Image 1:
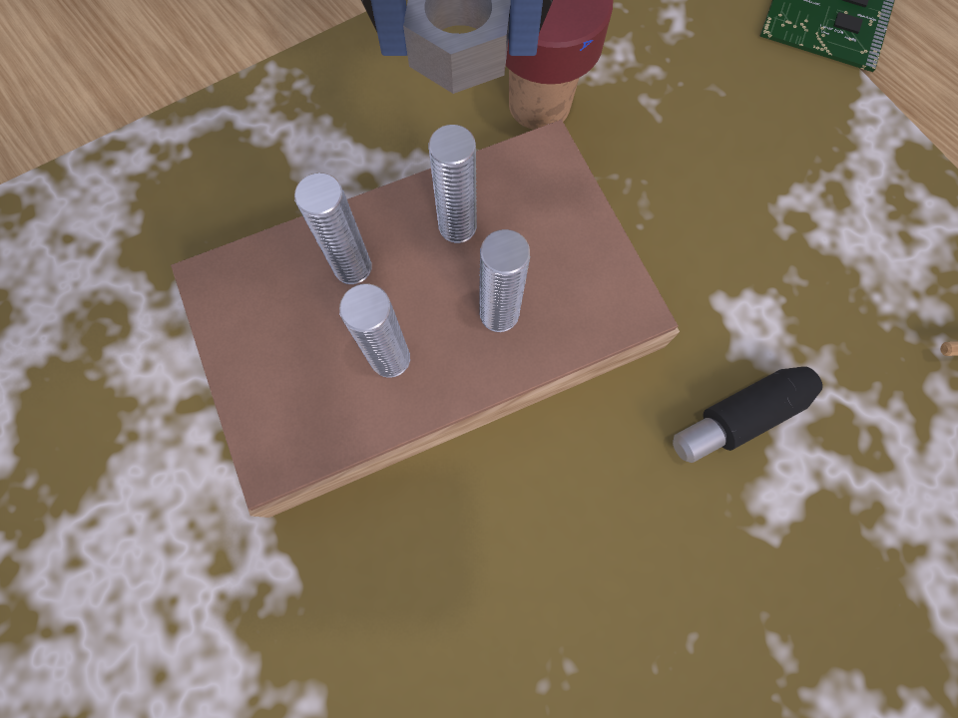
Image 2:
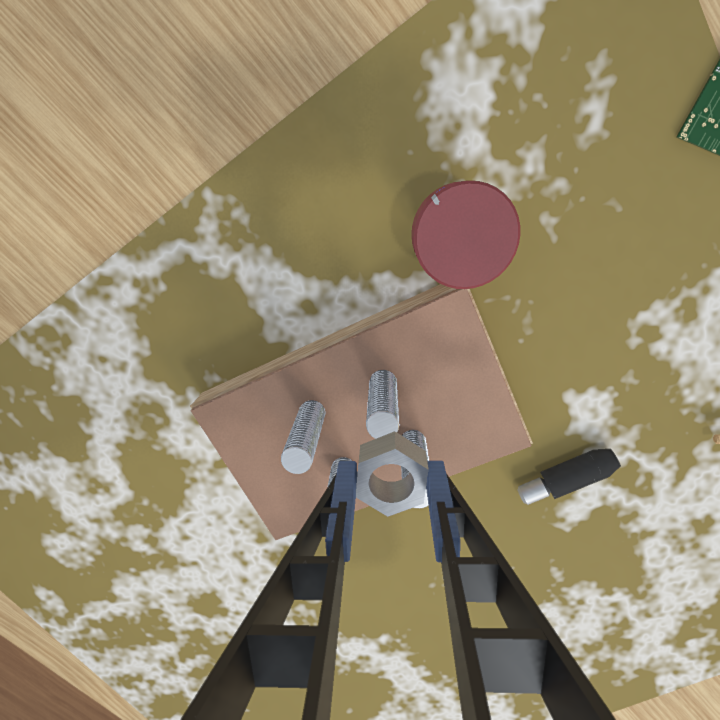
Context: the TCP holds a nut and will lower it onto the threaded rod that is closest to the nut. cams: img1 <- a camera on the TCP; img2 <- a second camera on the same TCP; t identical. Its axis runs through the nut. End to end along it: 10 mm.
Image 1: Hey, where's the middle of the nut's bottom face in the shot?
(459, 49)

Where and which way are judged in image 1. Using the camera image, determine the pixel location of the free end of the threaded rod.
(452, 143)

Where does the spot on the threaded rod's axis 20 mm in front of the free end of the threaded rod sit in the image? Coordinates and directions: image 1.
(448, 83)

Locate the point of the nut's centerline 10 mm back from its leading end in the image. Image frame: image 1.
(458, 7)

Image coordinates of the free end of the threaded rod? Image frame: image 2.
(382, 426)

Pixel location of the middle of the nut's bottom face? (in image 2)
(391, 463)

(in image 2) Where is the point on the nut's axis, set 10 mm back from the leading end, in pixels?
(391, 483)

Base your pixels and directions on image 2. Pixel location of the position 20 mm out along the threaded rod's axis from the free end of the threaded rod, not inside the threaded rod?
(382, 456)

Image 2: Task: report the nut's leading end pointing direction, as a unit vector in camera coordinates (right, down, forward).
[0.05, -0.34, 0.94]

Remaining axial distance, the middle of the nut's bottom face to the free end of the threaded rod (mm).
27.0 mm

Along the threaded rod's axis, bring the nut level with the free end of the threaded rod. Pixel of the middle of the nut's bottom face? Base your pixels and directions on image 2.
(390, 421)

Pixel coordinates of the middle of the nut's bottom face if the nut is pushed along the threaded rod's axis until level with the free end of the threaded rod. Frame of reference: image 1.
(463, 136)

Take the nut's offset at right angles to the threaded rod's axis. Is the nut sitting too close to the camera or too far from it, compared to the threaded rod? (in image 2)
Too close

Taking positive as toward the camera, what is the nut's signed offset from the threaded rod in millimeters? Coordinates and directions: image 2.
+2.0 mm

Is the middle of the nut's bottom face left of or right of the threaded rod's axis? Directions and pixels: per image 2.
right

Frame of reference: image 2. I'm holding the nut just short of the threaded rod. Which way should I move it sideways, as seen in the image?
Left.

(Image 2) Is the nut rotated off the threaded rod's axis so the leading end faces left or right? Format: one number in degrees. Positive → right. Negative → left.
0
